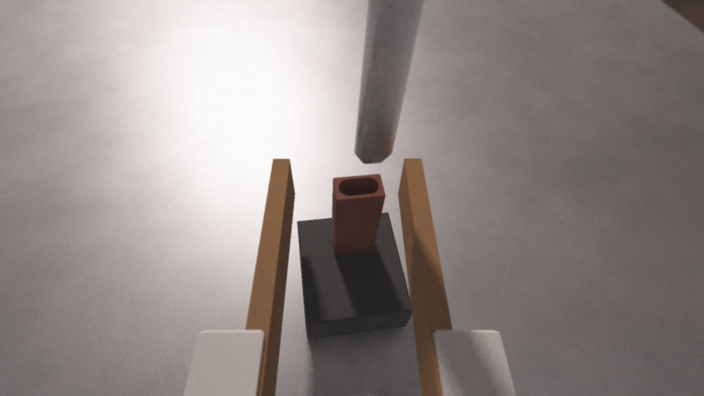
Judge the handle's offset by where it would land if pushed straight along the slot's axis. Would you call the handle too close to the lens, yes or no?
No
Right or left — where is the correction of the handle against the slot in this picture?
Left
